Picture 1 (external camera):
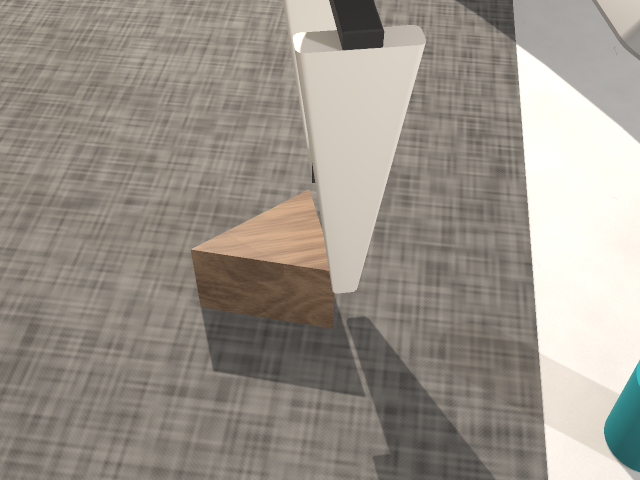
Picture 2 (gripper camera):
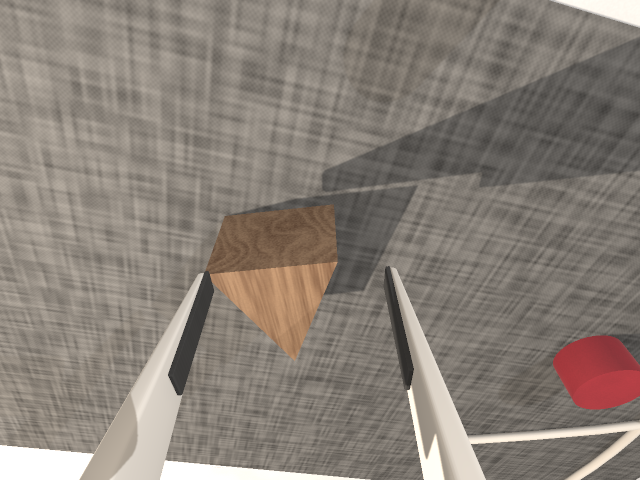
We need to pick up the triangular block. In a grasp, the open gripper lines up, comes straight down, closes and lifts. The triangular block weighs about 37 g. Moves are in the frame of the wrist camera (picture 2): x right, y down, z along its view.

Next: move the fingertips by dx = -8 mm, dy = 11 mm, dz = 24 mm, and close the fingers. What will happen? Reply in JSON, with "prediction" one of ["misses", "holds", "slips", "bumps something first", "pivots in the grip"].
{"prediction": "holds"}
